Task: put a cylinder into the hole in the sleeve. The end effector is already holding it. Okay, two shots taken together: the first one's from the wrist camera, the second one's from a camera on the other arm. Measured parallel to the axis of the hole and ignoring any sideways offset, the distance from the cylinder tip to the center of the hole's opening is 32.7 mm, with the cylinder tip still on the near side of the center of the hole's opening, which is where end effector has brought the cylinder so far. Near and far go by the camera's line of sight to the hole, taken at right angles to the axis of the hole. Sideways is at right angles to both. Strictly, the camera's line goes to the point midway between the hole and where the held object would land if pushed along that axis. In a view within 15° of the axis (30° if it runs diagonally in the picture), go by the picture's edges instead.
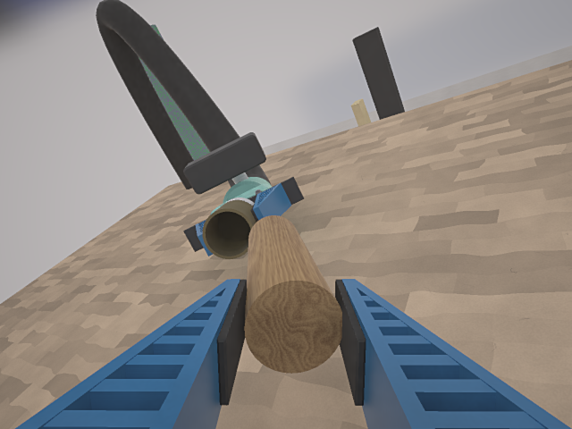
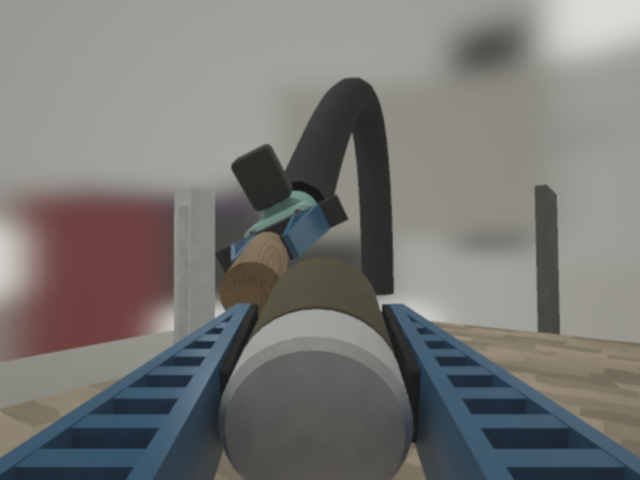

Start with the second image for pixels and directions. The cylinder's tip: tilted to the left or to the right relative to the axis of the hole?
right
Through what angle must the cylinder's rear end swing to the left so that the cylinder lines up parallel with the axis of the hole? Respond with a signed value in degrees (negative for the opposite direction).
-4
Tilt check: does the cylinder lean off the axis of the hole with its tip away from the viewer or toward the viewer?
toward
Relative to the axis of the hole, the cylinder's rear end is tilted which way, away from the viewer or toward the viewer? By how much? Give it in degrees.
4° away
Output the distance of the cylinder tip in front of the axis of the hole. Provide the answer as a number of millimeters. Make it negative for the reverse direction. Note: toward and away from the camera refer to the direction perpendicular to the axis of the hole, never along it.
-15.7
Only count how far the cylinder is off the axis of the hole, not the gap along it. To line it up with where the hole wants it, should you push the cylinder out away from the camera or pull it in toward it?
Pull in
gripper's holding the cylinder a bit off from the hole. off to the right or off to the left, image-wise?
to the left
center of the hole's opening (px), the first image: [228, 234]
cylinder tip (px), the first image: [273, 240]
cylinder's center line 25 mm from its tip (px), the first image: [277, 256]
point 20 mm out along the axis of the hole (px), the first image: [221, 243]
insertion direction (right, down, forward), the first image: [0.01, -0.18, 0.98]
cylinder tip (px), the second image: [251, 293]
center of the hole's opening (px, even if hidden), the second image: [323, 310]
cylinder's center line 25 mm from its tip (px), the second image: [258, 275]
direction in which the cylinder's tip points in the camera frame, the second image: [0.06, 0.15, -0.99]
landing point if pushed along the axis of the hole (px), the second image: [226, 333]
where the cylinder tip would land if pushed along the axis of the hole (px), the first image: [276, 225]
